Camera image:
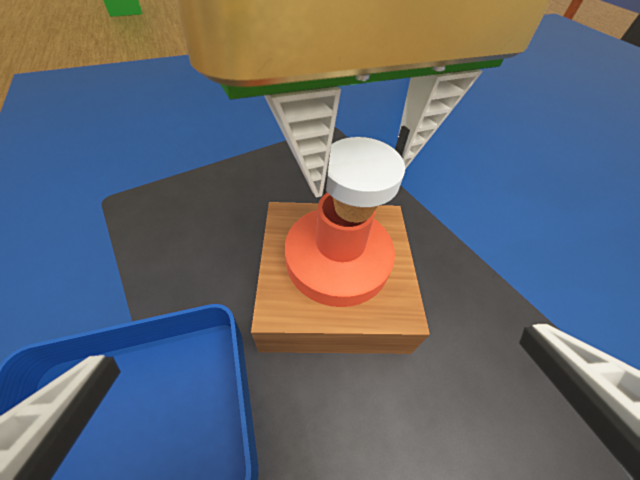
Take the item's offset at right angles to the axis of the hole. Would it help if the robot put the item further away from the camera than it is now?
Yes

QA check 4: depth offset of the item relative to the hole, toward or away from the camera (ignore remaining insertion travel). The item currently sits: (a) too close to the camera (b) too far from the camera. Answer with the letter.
a

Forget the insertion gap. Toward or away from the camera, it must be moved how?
Away from the camera

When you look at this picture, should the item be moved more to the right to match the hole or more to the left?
left

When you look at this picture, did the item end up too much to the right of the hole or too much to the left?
right
